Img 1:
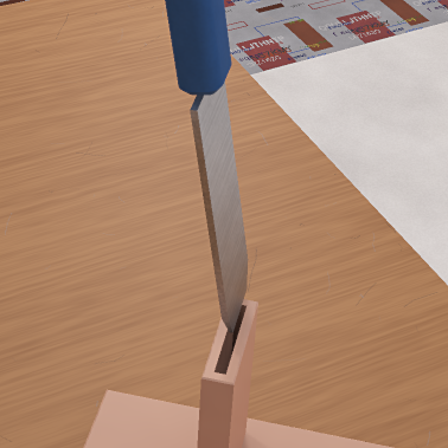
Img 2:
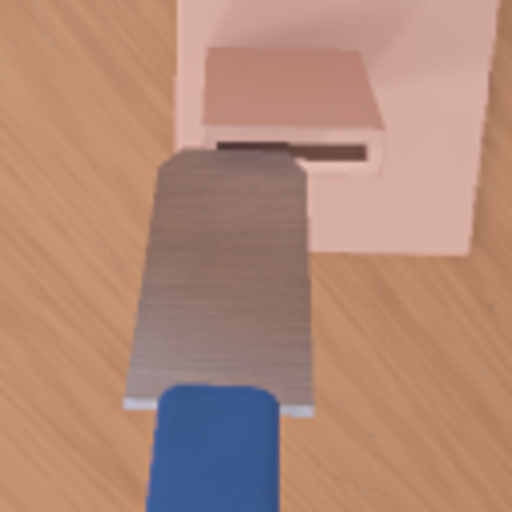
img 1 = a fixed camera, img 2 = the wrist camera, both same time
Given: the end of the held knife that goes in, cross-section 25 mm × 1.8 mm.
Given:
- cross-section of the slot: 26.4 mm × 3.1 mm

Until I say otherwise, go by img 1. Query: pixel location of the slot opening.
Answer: (230, 338)

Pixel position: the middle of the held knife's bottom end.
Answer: (238, 310)

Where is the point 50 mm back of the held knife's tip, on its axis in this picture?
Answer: (216, 156)

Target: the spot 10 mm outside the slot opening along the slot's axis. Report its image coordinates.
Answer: (233, 310)

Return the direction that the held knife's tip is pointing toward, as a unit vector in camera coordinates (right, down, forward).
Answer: [0.10, 0.78, 0.61]

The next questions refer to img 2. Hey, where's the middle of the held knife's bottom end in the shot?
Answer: (233, 151)

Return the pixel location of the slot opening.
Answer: (292, 151)

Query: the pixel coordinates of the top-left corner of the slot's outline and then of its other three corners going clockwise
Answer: (216, 140), (369, 144), (367, 162), (216, 158)

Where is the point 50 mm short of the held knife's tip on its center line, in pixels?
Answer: (224, 316)

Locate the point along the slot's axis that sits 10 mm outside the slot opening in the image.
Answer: (294, 170)

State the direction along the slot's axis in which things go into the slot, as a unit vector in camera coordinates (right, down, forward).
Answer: [0.05, -0.45, 0.89]

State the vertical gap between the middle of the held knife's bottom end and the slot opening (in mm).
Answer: 0.4 mm

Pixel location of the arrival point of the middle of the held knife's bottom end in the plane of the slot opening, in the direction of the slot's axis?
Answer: (233, 151)

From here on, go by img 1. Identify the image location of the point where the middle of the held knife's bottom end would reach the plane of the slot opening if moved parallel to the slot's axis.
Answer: (238, 311)

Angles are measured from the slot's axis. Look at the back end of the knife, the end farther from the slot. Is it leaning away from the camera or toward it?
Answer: Away

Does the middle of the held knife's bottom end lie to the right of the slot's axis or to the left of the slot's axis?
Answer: right

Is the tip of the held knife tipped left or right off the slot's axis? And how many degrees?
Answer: right, 10 degrees

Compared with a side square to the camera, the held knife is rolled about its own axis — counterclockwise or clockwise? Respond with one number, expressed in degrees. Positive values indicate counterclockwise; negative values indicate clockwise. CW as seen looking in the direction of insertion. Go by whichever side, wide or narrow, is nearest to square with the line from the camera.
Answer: -17

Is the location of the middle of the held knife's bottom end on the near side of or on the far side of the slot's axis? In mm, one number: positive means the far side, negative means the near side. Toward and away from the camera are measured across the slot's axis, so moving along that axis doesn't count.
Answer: 10.1
